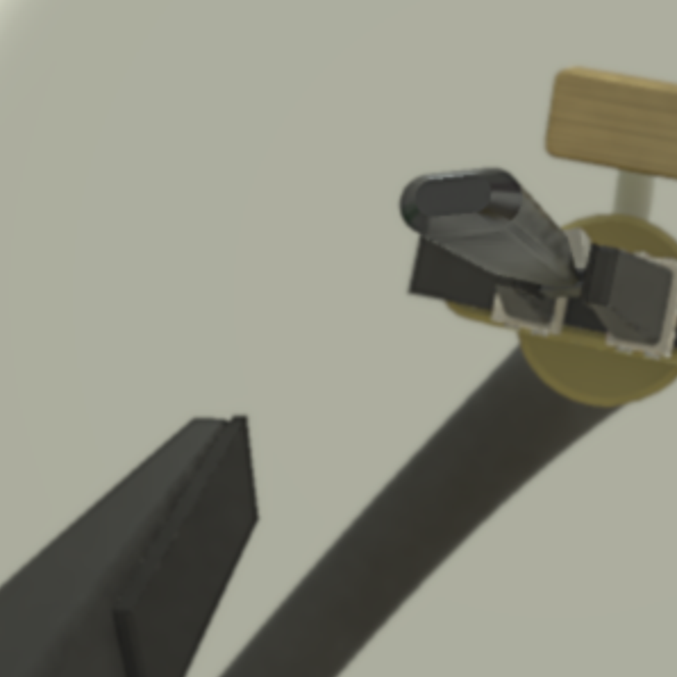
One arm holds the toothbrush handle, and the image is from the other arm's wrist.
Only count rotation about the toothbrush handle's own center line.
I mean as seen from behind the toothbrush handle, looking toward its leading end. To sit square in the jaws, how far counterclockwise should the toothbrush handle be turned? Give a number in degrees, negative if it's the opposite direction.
16

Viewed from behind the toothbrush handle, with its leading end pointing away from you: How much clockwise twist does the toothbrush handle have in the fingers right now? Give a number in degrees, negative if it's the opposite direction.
16

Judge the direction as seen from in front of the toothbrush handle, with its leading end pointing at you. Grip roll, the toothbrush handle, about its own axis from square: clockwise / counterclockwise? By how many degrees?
Counterclockwise, 16 degrees
